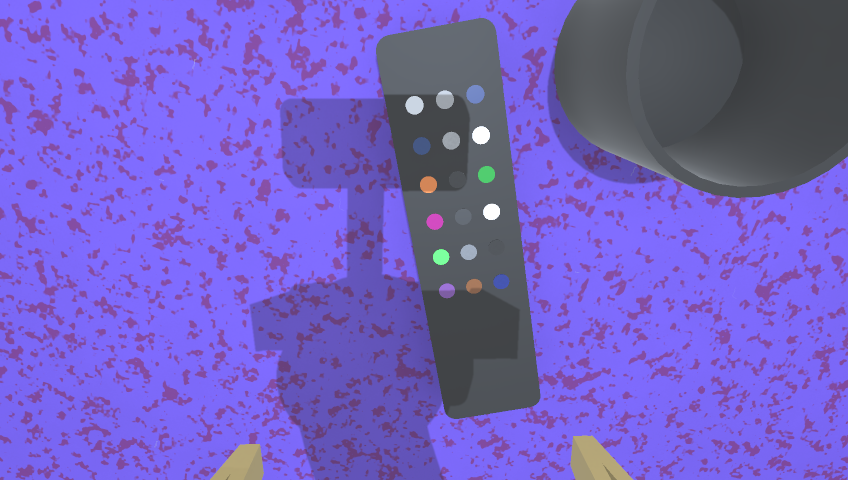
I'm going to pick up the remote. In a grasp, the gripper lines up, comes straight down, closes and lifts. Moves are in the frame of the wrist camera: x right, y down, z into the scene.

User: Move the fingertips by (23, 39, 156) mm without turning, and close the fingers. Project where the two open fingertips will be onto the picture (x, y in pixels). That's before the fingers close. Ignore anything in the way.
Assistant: (406, 404) and (529, 401)

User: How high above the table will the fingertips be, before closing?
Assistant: 8 mm

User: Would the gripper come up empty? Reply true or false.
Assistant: true
